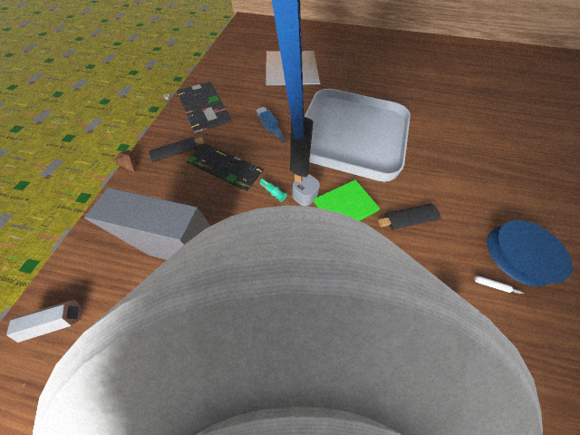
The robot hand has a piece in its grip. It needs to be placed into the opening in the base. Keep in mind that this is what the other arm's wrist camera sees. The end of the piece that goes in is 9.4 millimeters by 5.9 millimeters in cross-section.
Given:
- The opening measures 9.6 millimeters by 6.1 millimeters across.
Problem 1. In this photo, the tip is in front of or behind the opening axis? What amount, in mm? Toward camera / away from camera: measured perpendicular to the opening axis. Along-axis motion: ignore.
2.8 mm behind
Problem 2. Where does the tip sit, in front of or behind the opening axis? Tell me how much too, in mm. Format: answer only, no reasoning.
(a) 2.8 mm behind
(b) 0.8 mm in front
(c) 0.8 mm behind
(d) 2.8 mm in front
a
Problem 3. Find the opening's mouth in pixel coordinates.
[301, 186]
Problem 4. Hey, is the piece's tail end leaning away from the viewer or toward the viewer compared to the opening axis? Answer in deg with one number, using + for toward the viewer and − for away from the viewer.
-9
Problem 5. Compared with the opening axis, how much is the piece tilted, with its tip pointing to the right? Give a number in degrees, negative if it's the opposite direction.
1
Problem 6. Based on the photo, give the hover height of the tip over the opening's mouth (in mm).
9.5
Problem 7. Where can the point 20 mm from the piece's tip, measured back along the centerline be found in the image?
[299, 168]
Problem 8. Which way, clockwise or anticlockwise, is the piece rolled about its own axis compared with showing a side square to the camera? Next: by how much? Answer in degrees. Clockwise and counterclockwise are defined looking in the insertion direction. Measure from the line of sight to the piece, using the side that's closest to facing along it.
Can't tell exactly from this view: probably between 42° clockwise and 1° clockwise. A closer look or another angle would help.
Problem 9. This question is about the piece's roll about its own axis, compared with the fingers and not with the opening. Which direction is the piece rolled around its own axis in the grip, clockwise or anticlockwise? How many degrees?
Can't tell exactly from this view: somewhere between 64° clockwise and 23° clockwise. A closer look or another angle would help.
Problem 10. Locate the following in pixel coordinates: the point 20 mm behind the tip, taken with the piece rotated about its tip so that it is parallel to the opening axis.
[299, 170]
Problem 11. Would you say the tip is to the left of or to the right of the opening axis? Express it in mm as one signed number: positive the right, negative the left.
-4.2
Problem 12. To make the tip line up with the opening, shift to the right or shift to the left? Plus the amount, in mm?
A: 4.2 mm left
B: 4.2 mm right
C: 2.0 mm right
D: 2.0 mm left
B
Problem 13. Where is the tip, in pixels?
[298, 180]
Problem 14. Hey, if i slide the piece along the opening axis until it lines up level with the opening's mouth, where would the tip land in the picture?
[298, 185]
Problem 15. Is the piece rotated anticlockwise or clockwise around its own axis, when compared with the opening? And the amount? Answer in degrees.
Unclear from this view: somewhere between 3° clockwise and 38° anticlockwise. I'd look again from closer, or from another side.
